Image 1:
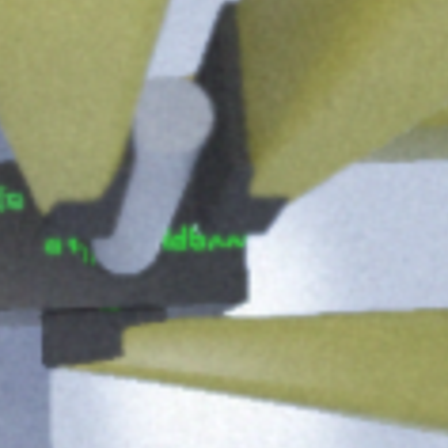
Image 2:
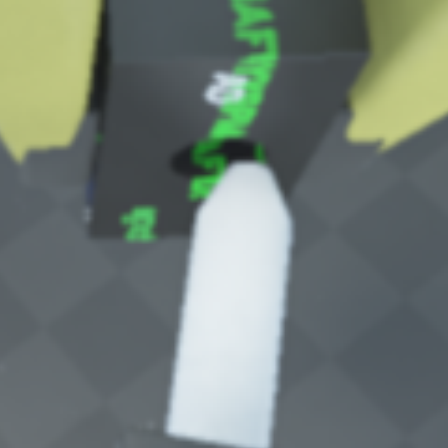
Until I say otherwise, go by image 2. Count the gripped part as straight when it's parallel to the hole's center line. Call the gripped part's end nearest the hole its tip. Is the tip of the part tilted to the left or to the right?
The tip is tilted to the right.

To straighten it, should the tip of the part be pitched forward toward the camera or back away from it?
The tip should be pitched forward toward the camera.

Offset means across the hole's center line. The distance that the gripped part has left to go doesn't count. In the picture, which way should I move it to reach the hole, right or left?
left

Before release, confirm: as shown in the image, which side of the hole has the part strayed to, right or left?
Right
